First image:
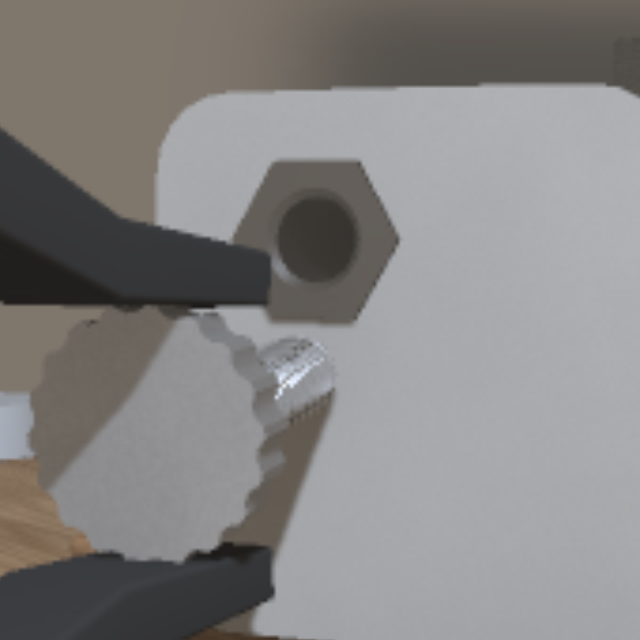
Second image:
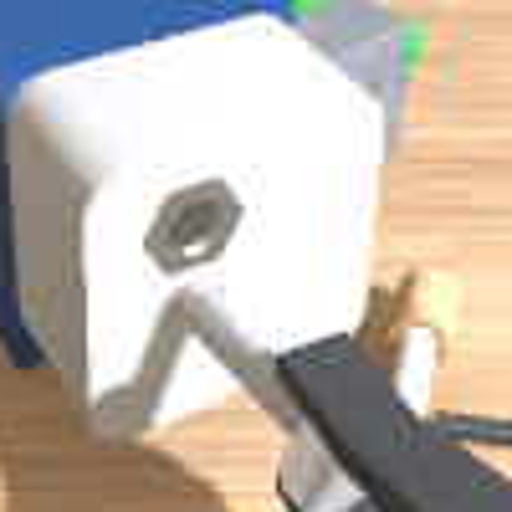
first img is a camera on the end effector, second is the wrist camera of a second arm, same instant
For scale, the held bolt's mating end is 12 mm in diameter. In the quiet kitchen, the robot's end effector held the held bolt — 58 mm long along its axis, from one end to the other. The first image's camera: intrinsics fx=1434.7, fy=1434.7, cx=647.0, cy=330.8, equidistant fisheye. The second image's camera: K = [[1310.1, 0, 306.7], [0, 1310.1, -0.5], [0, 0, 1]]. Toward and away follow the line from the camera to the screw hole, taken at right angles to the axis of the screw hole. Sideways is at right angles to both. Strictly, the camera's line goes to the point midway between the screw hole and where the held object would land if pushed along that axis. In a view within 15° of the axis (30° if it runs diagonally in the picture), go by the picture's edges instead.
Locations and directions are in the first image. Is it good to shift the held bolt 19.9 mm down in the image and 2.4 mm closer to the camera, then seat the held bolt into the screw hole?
Not yet. That move goes the wrong way. Swing the held bolt's rear end 3 degrees up in the image and 6 degrees farther from the camera, pivoting on its tip. Move the held bolt 19.9 mm up in the image and 2.4 mm closer to the camera. Then push it straight in.
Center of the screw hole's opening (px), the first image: (312, 239)
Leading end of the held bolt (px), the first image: (299, 375)
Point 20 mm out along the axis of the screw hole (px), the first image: (254, 236)
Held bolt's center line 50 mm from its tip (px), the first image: (169, 426)
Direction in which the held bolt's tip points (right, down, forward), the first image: [0.06, -0.09, 0.99]
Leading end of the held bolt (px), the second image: (196, 300)
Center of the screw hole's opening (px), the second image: (195, 228)
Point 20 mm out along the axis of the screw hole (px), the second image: (239, 278)
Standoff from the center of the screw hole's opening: 2.4 mm
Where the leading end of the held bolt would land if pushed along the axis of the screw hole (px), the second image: (191, 294)
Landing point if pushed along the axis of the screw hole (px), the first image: (305, 374)
